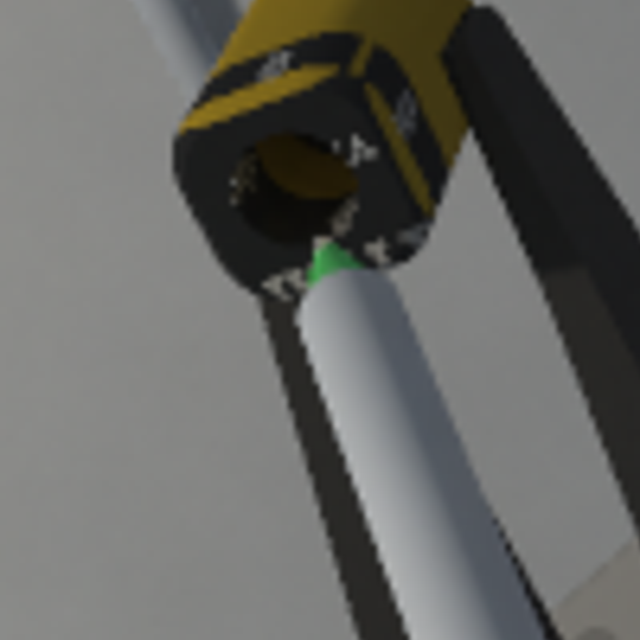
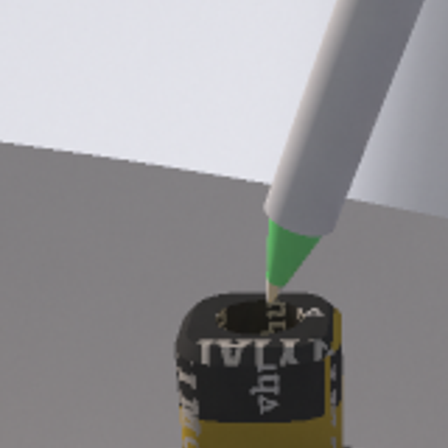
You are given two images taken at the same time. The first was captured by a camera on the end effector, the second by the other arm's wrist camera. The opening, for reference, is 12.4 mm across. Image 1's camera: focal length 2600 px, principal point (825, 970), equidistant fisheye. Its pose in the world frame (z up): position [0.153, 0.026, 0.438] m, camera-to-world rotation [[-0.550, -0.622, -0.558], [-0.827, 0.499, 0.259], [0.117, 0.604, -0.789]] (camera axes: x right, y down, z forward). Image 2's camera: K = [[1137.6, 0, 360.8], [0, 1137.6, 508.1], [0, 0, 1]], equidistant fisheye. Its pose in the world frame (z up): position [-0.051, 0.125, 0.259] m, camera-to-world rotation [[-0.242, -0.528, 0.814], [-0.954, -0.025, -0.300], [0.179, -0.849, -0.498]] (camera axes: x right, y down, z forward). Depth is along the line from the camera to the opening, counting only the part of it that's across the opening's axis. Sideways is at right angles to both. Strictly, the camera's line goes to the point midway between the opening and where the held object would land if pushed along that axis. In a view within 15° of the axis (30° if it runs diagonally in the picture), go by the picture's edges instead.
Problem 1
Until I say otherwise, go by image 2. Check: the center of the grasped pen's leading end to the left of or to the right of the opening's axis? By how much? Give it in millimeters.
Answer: 1.5 mm right
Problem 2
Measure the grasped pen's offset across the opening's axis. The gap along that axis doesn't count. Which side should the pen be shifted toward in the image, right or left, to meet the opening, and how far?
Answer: Left, 1.5 mm
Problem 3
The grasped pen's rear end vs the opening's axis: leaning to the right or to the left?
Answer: Right
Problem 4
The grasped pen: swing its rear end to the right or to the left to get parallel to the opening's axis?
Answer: Left
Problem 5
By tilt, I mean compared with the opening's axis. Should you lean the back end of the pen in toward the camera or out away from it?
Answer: away
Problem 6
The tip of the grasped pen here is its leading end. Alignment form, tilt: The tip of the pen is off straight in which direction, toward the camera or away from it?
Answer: The tip is off straight by 13° away from the camera.
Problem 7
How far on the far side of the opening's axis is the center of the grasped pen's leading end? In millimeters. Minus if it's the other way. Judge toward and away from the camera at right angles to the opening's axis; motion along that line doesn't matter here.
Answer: -4.3
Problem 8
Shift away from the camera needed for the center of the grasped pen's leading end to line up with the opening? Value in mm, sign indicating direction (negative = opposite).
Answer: 4.3
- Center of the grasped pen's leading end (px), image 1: (321, 239)
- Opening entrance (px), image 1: (295, 190)
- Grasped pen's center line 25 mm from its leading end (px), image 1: (374, 376)
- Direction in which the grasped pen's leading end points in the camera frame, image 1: [-0.33, -0.69, 0.64]
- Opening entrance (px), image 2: (259, 316)
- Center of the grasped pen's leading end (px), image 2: (269, 300)
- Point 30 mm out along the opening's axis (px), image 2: (251, 108)
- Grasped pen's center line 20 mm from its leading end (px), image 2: (313, 177)
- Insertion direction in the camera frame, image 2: [0.00, 0.84, 0.54]
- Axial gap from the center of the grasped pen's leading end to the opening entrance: 4.1 mm
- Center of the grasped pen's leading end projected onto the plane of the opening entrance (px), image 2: (270, 328)
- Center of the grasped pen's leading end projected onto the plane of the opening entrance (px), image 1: (330, 219)
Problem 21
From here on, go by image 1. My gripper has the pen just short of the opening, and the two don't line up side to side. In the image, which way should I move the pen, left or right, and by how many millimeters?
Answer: Left, 4.3 mm
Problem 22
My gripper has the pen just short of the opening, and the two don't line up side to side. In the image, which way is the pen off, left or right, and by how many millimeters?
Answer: Right, 4.3 mm
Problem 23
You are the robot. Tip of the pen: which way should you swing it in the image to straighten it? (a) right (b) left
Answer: a
